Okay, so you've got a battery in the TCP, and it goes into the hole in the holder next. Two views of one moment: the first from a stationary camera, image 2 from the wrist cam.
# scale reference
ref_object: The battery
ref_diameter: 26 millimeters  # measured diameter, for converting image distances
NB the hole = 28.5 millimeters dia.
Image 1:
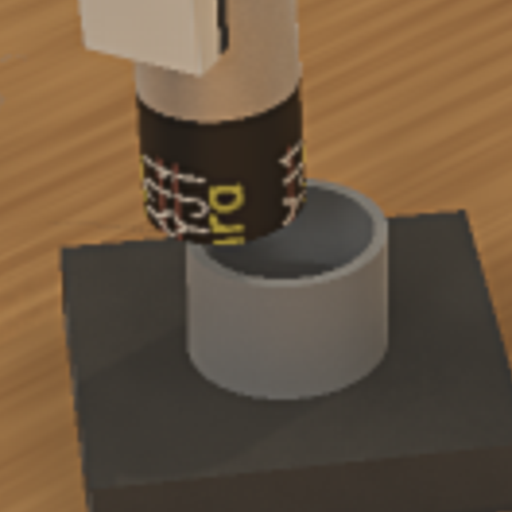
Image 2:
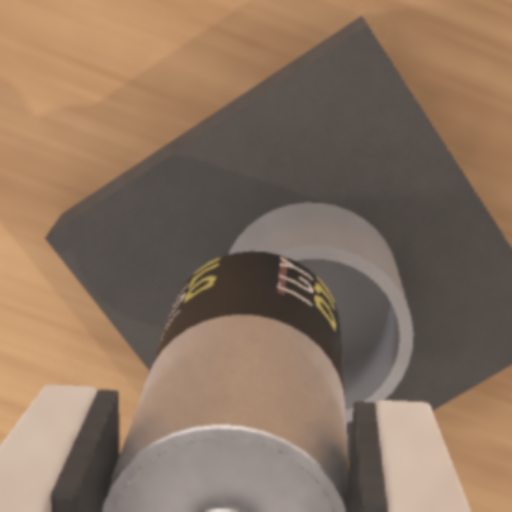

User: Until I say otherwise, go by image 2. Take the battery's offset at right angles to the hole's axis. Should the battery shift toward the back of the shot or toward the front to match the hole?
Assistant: Toward the back
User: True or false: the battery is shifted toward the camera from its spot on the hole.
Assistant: True
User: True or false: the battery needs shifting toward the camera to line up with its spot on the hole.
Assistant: False
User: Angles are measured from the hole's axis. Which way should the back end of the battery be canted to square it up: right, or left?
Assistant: It should be canted right.
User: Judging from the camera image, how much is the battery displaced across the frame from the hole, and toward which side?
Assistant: 9.2 mm toward the left
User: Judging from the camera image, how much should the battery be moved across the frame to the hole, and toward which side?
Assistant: 9.2 mm toward the right
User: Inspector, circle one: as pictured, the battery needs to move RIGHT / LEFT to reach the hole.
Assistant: Right
